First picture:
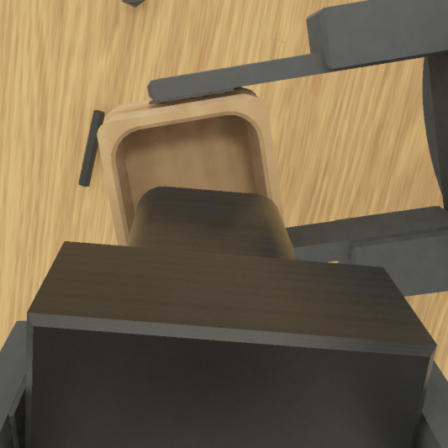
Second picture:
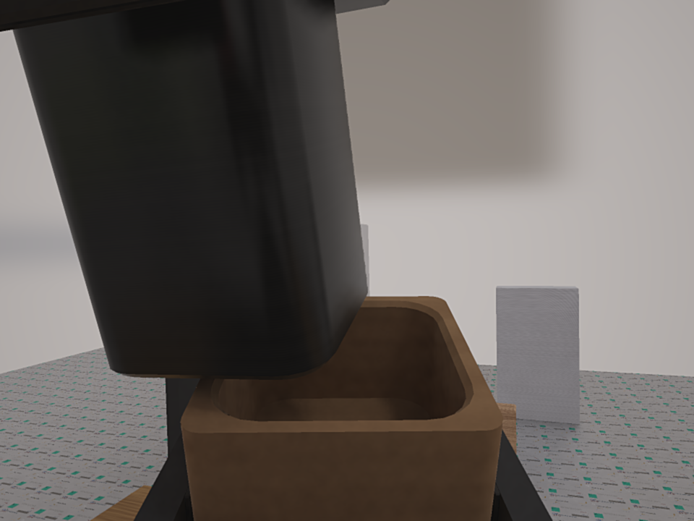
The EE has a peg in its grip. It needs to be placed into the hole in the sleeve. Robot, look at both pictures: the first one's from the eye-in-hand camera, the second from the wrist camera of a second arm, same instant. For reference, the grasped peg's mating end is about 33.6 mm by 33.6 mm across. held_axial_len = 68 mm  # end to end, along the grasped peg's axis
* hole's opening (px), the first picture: (194, 193)
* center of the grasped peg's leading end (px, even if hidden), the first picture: (204, 254)
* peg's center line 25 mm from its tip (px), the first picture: (206, 311)
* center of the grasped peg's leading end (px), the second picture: (253, 327)
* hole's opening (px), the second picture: (342, 347)
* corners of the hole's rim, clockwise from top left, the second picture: (252, 303), (431, 302), (478, 414), (205, 417)
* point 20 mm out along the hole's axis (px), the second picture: (341, 228)
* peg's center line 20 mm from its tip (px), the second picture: (229, 204)
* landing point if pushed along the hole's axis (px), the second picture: (254, 347)
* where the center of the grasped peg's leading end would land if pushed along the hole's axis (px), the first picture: (203, 249)
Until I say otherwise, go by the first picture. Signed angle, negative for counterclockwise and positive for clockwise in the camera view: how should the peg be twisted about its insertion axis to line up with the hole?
-14°
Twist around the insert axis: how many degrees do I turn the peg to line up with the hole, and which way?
14°, counterclockwise
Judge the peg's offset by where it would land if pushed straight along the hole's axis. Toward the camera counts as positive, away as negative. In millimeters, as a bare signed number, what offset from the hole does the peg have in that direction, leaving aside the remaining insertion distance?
-14.2
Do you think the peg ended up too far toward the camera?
No
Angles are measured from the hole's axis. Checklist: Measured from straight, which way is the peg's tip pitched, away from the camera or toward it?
The tip is pitched 7° toward the camera.
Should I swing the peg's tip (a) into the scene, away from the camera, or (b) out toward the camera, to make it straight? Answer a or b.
a
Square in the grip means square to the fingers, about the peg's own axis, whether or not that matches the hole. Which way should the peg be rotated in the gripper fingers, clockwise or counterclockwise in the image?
Counterclockwise
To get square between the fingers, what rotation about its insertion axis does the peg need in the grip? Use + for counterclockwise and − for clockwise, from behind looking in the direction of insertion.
7°
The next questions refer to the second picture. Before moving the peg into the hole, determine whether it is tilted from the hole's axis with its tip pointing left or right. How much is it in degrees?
right, 7 deg
